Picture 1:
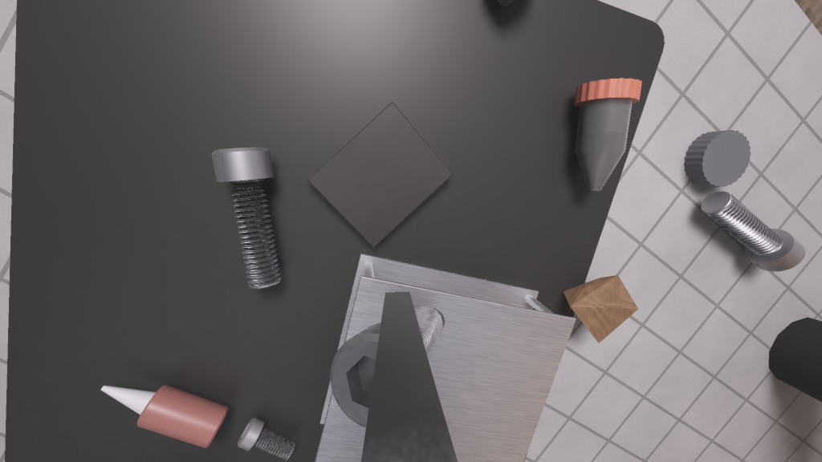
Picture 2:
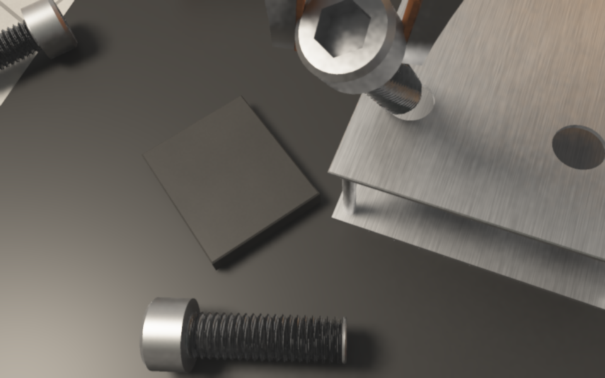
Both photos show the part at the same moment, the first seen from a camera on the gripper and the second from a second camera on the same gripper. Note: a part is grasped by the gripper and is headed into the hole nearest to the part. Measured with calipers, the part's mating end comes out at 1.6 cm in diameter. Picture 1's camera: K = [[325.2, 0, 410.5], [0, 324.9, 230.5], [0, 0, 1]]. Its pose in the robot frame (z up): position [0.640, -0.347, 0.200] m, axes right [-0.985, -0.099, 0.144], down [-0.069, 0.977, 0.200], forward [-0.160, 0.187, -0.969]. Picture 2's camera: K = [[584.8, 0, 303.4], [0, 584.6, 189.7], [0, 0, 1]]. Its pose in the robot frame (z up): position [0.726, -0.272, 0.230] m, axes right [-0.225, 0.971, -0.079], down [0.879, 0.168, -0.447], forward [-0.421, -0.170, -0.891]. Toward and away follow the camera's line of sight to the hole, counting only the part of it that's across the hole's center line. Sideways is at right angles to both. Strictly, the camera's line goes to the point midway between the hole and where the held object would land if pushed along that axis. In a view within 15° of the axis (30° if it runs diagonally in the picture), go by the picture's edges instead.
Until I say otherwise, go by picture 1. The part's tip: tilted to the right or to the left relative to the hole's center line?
Right
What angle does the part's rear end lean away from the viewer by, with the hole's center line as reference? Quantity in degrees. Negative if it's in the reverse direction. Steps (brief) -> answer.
Tip at [426, 323]
50 mm back along its center line: [391, 360]
If it were straight, that would be at [457, 400]
The difference has a component of 50.3 px toward the viewer
At about 2.8 px/mm, that's 50.3 / 2.8 = 18.0 mm
Its rear end leans asin(18.0 / 50) = 21° that way, so its tip points away from the viewer
So: -21
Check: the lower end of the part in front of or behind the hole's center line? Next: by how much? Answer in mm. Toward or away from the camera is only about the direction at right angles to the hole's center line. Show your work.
Picture 1: tip at [426, 323], hole at [427, 323]
Picture 2: tip at [399, 92], hole at [409, 99]
Let g be the gap along the axis, d the offset away from picture 1's camera, and s the offset to the right in picture 1
s ≈ -0.3 mm
In picture 1 it looks -0.5 mm out along the axis: 0.49 g + 0.87 d = -0.5
In picture 2 it looks -3.7 mm across the axis (right is positive): 0.91 d - 0.41 s = -3.7
Solving: g = 6.4 mm, d = -4.2 mm
So: In front, 4.2 mm
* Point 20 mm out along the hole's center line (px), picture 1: [436, 346]
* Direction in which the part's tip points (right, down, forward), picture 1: [0.26, 0.04, 0.96]
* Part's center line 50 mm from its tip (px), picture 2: [361, 49]
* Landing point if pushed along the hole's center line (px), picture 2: [398, 103]
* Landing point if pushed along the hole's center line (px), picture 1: [423, 316]
